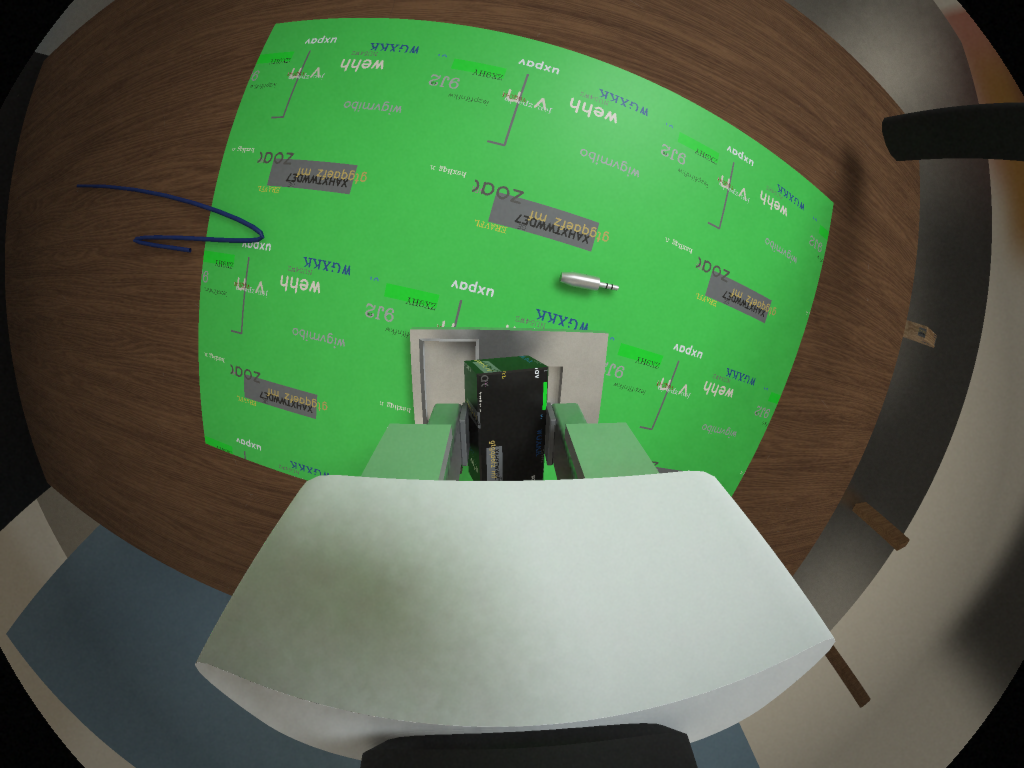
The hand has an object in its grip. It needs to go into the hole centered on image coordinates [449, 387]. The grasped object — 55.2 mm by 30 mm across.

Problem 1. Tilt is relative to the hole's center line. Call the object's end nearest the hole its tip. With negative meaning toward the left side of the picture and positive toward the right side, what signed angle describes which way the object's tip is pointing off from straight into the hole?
-17°
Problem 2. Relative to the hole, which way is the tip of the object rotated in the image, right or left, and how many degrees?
Left, 17 degrees
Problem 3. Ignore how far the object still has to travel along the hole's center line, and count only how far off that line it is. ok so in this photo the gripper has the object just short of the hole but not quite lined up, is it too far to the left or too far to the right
too far to the right
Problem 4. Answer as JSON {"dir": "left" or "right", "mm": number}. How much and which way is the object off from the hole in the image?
{"dir": "right", "mm": 26.7}
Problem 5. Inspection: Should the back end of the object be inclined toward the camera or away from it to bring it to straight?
The back end should be inclined 4° away from the camera.
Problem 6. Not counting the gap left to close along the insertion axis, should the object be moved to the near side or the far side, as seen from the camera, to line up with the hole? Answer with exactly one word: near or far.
far
